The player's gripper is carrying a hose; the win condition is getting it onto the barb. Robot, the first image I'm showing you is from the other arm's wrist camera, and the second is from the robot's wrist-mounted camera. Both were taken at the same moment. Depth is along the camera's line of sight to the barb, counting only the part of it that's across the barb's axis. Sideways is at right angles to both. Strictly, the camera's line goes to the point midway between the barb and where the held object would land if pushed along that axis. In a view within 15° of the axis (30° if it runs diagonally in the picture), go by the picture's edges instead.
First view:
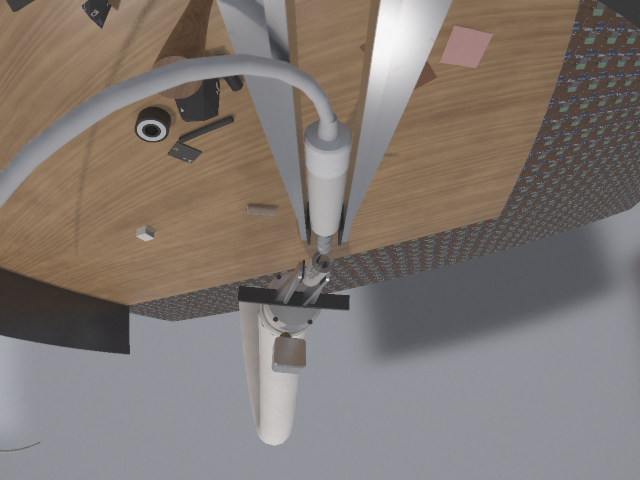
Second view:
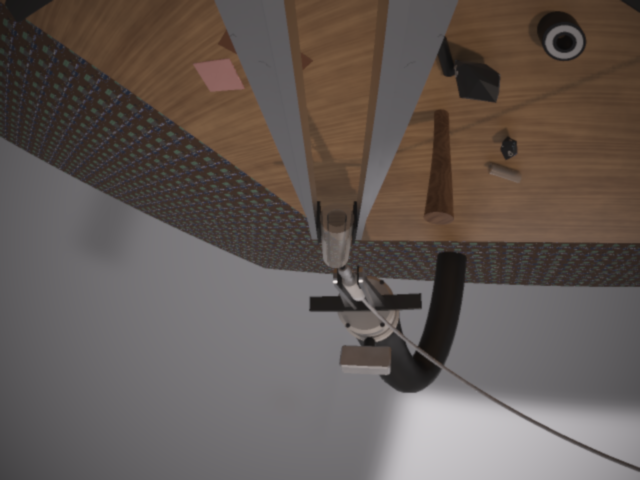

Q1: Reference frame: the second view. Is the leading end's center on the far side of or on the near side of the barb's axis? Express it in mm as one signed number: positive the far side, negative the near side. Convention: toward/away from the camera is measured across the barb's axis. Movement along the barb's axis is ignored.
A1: -0.1
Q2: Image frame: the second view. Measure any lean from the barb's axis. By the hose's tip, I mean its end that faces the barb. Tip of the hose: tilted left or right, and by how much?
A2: Left by 11°
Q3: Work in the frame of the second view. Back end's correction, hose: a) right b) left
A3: b
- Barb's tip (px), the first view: (323, 248)
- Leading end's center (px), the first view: (323, 261)
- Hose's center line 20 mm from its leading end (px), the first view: (316, 269)
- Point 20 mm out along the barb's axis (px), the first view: (323, 261)
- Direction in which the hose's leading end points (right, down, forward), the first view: [0.19, -0.31, -0.93]
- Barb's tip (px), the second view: (342, 266)
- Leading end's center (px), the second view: (335, 256)
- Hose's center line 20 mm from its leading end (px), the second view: (336, 240)
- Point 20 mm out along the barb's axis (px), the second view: (335, 256)
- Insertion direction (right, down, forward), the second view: [0.23, 0.35, 0.91]
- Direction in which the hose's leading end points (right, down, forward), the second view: [0.04, 0.39, 0.92]
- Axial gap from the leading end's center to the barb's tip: 20.3 mm
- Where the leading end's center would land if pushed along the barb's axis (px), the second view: (342, 266)
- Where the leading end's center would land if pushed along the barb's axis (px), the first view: (323, 248)
